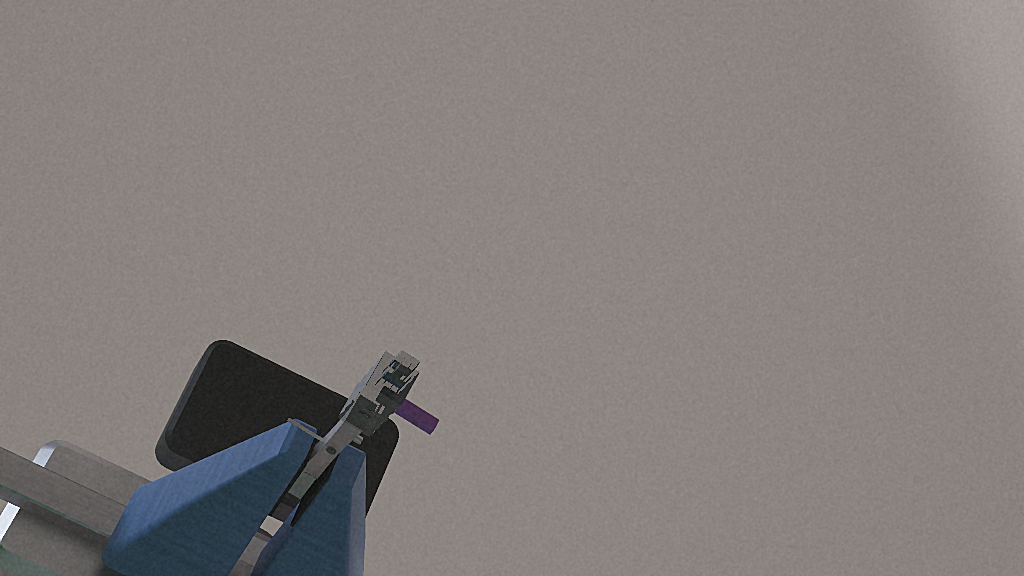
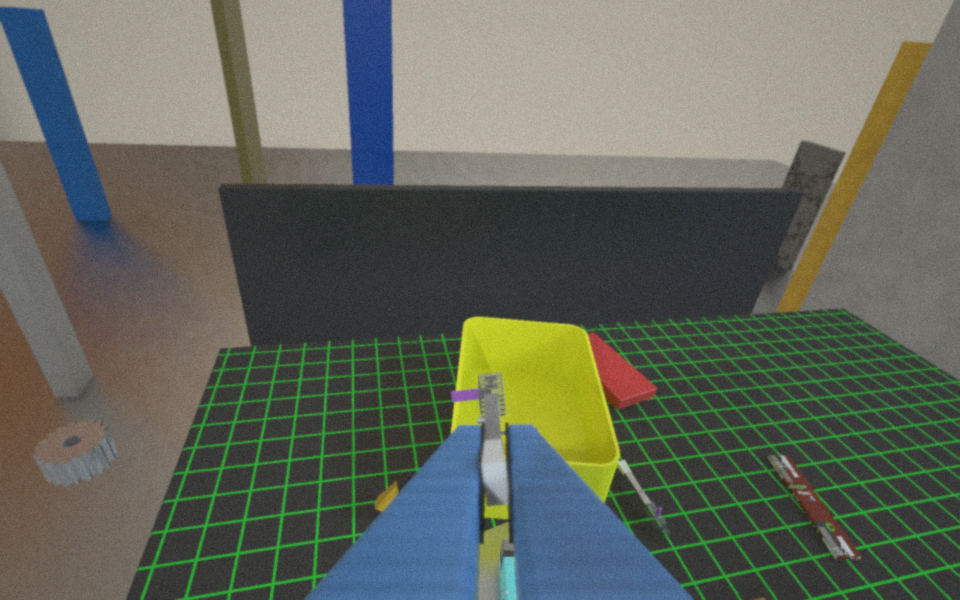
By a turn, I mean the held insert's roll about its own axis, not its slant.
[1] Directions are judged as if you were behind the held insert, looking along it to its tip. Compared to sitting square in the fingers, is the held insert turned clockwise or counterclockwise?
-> Counterclockwise
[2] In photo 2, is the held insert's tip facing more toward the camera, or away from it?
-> Away
